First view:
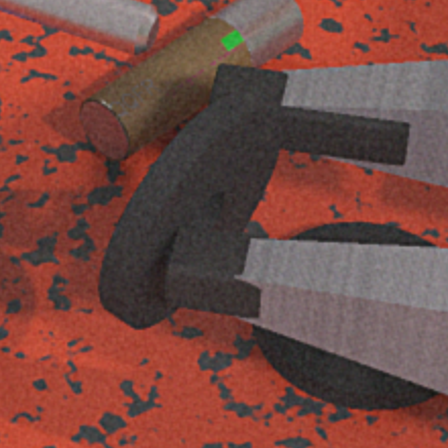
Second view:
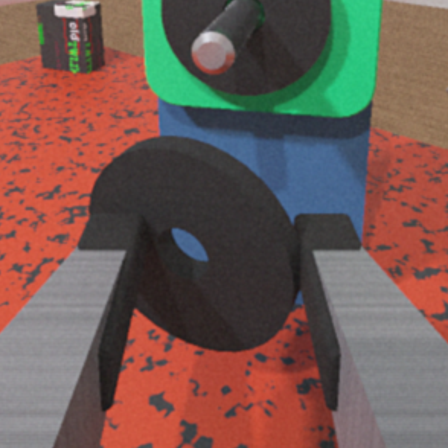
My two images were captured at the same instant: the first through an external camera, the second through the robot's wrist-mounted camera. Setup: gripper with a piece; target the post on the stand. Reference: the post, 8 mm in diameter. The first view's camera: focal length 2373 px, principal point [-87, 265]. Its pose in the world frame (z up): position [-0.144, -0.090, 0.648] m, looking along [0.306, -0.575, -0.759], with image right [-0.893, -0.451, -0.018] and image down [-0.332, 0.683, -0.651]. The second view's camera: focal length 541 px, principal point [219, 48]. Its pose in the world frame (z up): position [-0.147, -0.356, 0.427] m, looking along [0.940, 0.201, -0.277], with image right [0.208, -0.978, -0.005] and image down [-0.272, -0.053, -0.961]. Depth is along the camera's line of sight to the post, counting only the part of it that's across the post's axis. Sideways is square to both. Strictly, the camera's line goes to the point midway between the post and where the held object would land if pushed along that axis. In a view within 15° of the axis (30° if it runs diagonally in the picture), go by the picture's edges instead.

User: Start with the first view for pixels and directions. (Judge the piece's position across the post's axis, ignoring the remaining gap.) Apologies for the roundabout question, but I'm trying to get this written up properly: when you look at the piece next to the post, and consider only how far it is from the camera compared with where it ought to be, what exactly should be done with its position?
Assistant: Move it closer to the camera
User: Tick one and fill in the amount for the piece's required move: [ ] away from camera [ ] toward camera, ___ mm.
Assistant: Toward camera, 23.2 mm
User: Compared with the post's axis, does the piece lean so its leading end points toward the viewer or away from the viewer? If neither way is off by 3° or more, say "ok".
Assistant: Away
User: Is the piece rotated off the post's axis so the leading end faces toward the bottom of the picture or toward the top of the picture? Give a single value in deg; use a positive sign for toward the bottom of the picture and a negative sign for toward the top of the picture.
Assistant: -13
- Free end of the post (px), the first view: [153, 33]
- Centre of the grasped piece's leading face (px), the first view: [178, 203]
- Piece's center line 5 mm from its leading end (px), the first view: [203, 219]
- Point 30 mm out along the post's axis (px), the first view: [342, 95]
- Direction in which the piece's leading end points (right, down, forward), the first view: [-0.75, -0.53, 0.39]
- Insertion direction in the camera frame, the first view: [-0.89, -0.33, 0.31]
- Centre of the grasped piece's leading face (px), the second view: [196, 236]
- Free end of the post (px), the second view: [211, 55]
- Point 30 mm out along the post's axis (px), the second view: [159, 122]
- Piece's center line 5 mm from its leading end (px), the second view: [182, 253]
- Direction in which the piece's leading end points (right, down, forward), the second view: [0.45, -0.31, 0.84]
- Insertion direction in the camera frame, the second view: [0.21, -0.27, 0.94]
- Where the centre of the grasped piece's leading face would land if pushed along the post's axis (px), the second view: [205, 214]
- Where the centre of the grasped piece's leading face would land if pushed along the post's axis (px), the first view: [137, 188]
